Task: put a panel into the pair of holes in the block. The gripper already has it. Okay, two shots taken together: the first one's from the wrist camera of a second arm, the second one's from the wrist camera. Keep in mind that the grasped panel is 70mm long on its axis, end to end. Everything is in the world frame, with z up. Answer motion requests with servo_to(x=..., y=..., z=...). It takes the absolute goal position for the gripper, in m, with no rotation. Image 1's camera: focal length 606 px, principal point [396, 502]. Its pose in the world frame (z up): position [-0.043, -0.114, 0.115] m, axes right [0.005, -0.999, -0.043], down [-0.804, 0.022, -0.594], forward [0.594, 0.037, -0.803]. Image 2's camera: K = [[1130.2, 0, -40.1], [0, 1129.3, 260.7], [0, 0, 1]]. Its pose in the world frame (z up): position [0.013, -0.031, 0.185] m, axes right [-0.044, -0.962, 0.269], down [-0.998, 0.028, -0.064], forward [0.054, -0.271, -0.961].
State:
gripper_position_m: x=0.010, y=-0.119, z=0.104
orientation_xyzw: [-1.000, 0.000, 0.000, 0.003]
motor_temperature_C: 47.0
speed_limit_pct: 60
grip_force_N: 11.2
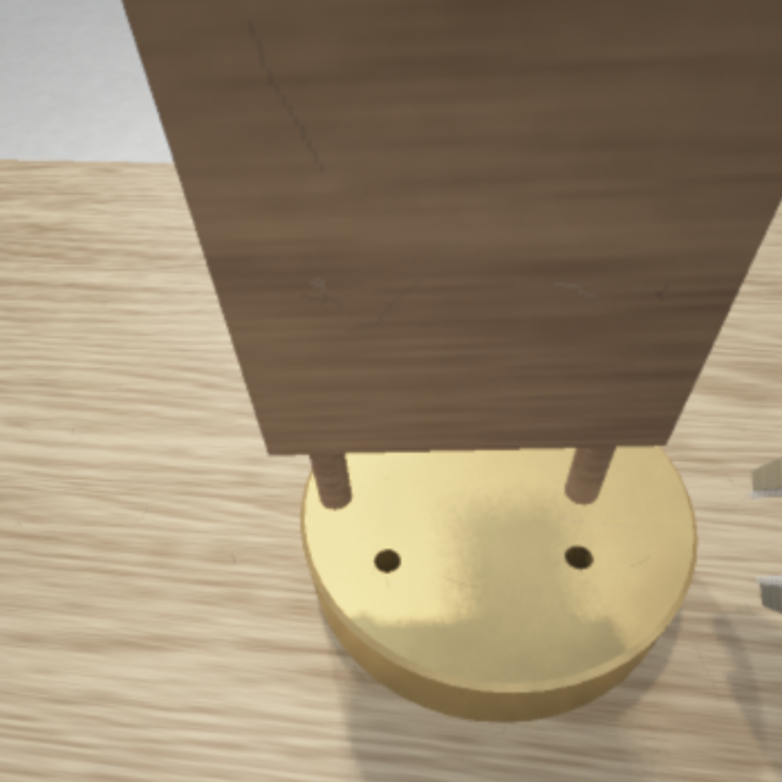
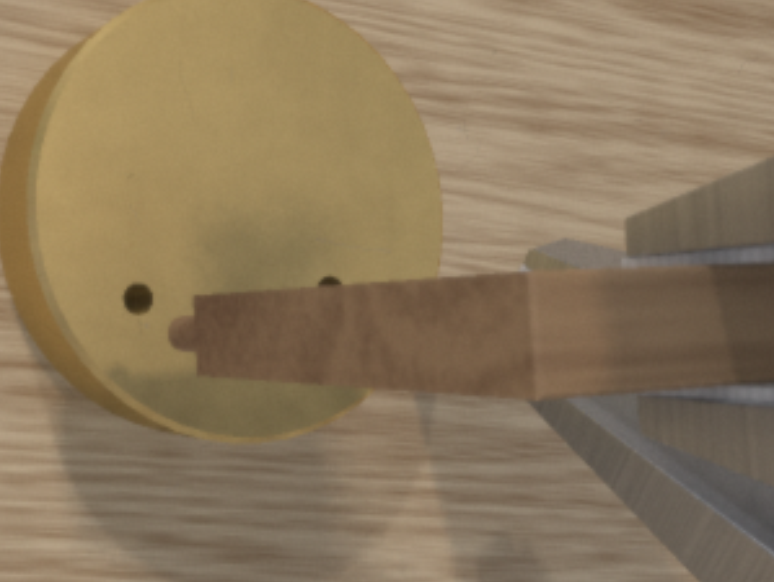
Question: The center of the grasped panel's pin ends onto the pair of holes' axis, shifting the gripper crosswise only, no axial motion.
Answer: servo_to(x=0.015, y=-0.125, z=0.104)
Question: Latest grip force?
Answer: 11.2 N
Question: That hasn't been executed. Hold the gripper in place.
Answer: servo_to(x=0.010, y=-0.119, z=0.104)
